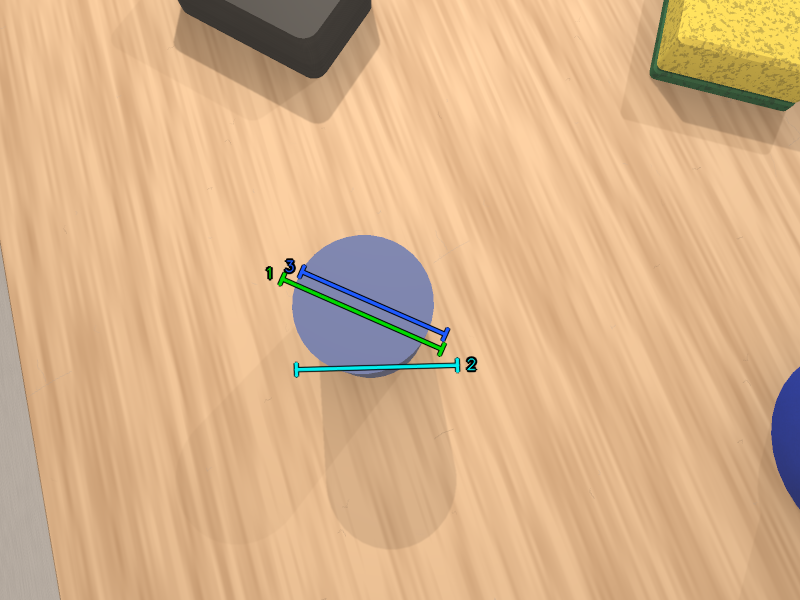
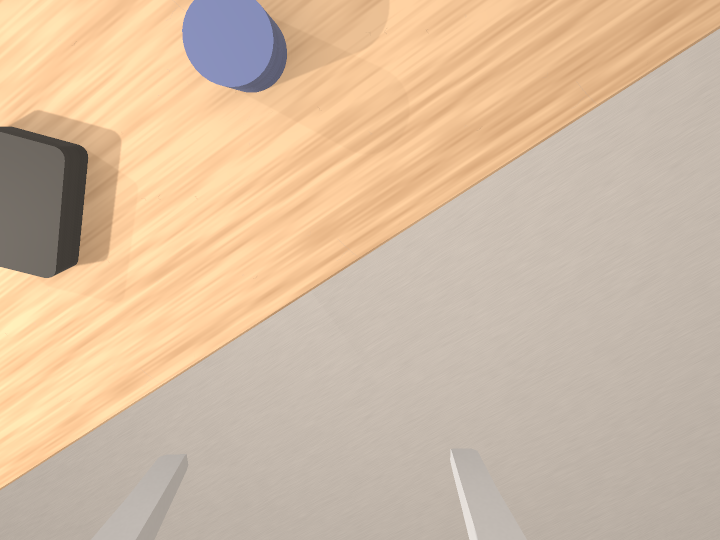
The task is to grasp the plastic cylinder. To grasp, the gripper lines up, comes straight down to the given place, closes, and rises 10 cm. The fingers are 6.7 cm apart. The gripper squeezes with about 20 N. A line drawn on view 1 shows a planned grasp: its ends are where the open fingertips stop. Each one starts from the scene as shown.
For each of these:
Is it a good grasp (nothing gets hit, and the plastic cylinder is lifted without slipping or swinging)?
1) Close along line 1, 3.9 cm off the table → Yes
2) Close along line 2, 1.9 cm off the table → No
